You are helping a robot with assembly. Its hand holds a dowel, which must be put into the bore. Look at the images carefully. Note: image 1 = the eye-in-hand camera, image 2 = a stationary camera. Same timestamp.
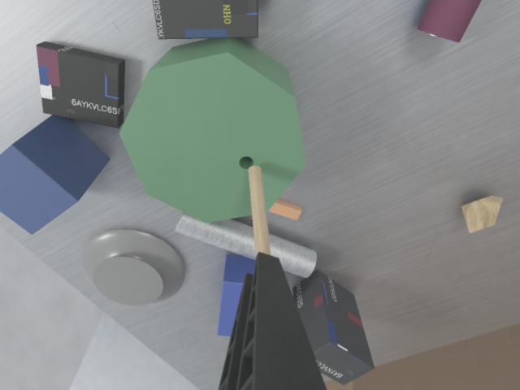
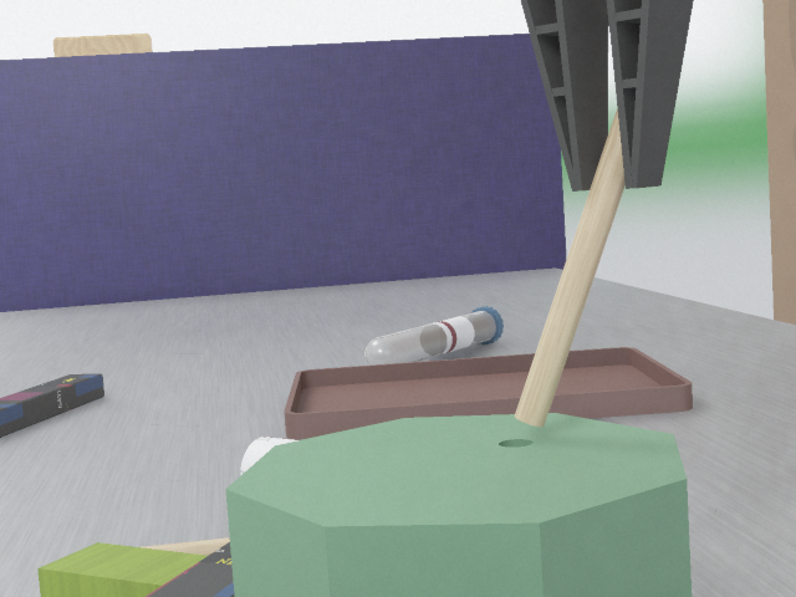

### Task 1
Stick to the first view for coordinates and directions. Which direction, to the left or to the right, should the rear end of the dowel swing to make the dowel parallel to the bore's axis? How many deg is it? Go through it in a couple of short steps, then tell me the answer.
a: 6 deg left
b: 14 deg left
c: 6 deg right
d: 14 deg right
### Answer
Tip at (254, 169)
30 mm back along its center line: (260, 224)
If it were straight, that would be at (253, 206)
The difference has a component of 7.7 px to the right
At about 2.44 px/mm, that's 7.7 / 2.44 = 3.2 mm
Its rear end leans asin(3.2 / 30) = 6° that way, so its tip points to the left
So: a

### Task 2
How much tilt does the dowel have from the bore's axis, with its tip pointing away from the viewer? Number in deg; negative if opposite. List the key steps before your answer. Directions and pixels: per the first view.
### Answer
Tip at (254, 169)
30 mm back along its center line: (260, 224)
If it were straight, that would be at (253, 206)
The difference has a component of 20.5 px away from the viewer
At about 1.97 px/mm, that's 20.5 / 1.97 = 10.4 mm
Its rear end leans asin(10.4 / 30) = 20° that way, so its tip points toward the viewer
So: -20

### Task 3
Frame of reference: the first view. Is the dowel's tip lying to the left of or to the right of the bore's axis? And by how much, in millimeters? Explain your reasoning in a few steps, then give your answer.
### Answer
Tip at (254, 169), bore at (246, 162)
Gap along the axis ≈ 3.6 mm
Pushed straight in, it lands at (254, 166)
Its miss has a component of 8.6 px to the right
Scale that way ≈ 2.1 px/mm
Offset = 8.6 / 2.1 = 4.1 mm
So: 4.1 mm right

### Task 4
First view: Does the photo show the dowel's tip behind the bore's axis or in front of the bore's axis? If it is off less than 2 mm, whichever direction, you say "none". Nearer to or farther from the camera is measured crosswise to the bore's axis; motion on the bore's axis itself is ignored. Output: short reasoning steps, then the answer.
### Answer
The first view: tip at (254, 169), bore at (246, 162)
The second view: tip at (529, 420), bore at (515, 443)
Let g be the gap along the axis, d the offset away from the first view's camera, and s the offset to the right in the first view
s ≈ 4.1 mm
In the first view it looks 3.0 mm out along the axis: 0.47 g + 0.88 d - 0.02 s = 3.0
In the second view it looks 4.3 mm out along the axis: 0.97 g - 0.08 d + 0.21 s = 4.3
Solving: g = 3.7 mm, d = 1.5 mm
So: none
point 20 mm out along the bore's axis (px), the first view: (244, 184)
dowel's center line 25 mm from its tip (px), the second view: (569, 302)
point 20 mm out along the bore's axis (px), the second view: (510, 342)
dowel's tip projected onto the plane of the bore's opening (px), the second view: (530, 438)

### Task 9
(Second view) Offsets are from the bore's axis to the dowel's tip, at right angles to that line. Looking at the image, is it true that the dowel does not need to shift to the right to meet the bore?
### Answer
Yes
